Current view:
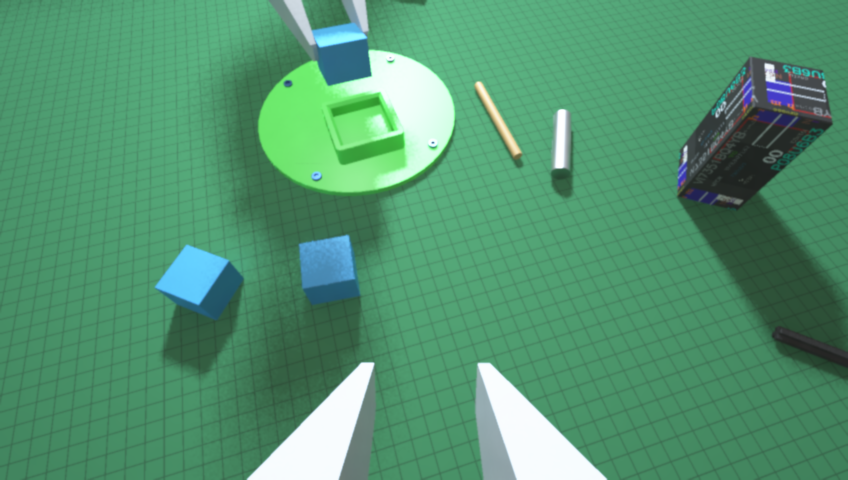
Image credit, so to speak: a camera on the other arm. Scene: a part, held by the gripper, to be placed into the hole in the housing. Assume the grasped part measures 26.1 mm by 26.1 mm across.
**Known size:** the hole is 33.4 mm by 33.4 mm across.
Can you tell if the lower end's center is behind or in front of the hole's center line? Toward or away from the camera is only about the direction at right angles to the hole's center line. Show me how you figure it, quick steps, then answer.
Lower end at (344, 72), hole at (361, 117)
Gap along the axis ≈ 29.3 mm
Pushed straight in, it lands at (352, 110)
Its miss has a component of 8.5 px away from the viewer
Scale that way ≈ 1.12 px/mm
Offset = 8.5 / 1.12 = 7.6 mm
Answer: Behind

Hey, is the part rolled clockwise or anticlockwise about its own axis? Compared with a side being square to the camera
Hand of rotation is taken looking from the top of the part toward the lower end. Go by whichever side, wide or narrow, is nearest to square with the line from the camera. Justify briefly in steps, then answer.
Across its lower end, its midline runs from (323, 77) to (366, 68)
Square to the camera, that would run from (322, 75) to (366, 69)
So it's rolled about 10° anticlockwise
Answer: Anticlockwise

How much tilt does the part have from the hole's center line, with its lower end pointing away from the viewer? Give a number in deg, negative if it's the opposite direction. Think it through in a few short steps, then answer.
Lower end at (344, 72)
20 mm back along its center line: (338, 37)
If it were straight, that would be at (339, 42)
The difference has a component of 6.0 px away from the viewer
At about 1.15 px/mm, that's 6.0 / 1.15 = 5.2 mm
Its top leans asin(5.2 / 20) = 15° that way, so its lower end points toward the viewer
Answer: -15

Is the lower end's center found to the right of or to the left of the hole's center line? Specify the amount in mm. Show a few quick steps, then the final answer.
Lower end at (344, 72), hole at (361, 117)
Gap along the axis ≈ 29.3 mm
Pushed straight in, it lands at (352, 110)
Its miss has a component of 8.0 px to the left
Scale that way ≈ 1.57 px/mm
Offset = 8.0 / 1.57 = 5.1 mm
Answer: 5.1 mm left

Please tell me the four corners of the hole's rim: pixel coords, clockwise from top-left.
(329, 106), (378, 94), (394, 128), (342, 142)

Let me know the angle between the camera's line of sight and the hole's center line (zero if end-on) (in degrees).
46

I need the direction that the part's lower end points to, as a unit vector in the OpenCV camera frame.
[0.05, 0.70, 0.71]

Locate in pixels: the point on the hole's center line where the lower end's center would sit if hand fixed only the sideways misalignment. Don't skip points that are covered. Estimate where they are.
(355, 80)
